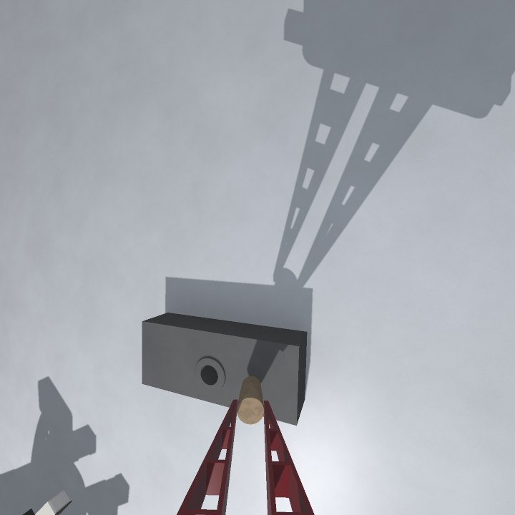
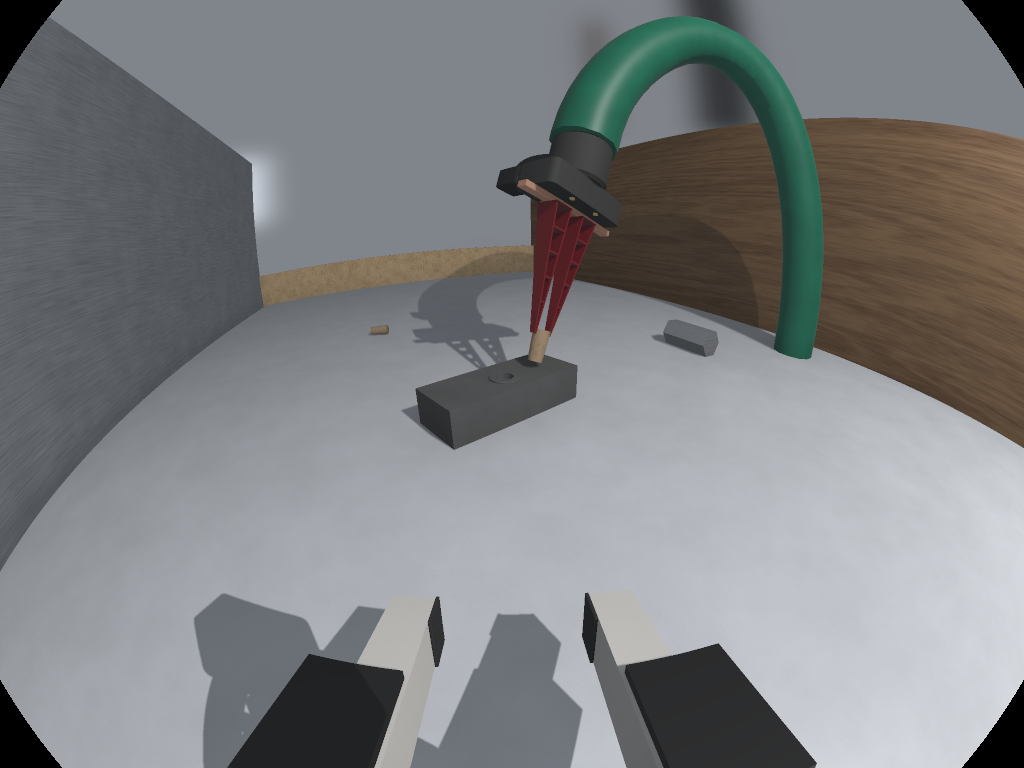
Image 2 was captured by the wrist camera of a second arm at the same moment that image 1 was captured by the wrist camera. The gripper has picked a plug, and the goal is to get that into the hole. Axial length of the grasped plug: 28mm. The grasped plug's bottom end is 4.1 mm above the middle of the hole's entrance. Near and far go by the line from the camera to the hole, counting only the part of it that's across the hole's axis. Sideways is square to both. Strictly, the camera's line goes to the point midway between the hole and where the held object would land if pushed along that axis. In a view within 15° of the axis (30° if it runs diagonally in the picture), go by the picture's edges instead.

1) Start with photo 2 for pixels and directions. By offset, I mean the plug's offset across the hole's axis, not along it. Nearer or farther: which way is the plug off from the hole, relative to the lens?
Farther
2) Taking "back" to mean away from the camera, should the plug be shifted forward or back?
forward
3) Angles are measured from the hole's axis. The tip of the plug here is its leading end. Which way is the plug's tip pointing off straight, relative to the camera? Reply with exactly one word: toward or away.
toward
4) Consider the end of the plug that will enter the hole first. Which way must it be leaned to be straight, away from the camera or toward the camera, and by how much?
Away from the camera, 15°
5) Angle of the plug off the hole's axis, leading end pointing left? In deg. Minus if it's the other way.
14
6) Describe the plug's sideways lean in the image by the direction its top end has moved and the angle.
Right, 14°
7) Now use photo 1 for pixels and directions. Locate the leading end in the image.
[251, 385]
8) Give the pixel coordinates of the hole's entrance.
[209, 375]
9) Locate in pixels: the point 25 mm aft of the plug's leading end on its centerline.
[250, 407]
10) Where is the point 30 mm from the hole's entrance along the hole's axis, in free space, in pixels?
[184, 396]
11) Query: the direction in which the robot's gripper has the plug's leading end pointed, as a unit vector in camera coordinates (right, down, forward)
[-0.01, -0.01, 1.00]
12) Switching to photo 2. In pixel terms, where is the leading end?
[534, 361]
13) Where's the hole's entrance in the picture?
[504, 376]
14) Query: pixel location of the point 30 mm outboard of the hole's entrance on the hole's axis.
[503, 341]
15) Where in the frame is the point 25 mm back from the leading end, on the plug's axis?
[541, 333]
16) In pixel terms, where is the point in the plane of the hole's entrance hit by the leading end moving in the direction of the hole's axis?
[534, 365]
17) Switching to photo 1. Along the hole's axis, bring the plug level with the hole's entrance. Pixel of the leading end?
[253, 382]
